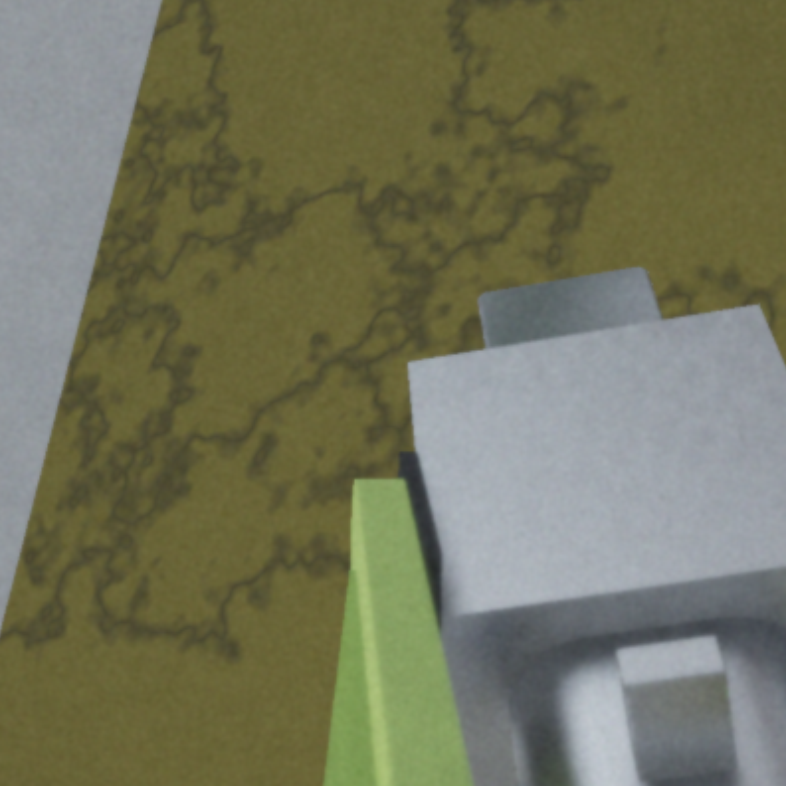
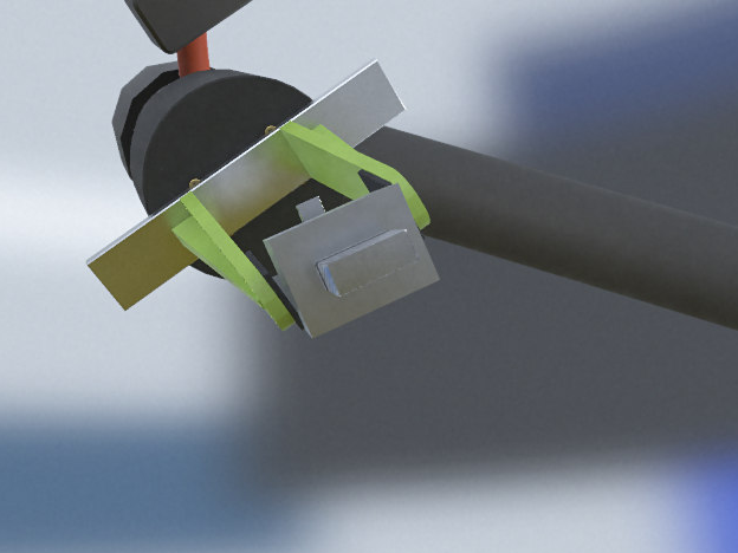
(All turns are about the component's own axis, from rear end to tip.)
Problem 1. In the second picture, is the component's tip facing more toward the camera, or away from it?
Toward
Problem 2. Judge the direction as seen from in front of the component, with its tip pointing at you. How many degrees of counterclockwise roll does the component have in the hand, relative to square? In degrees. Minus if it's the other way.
-12
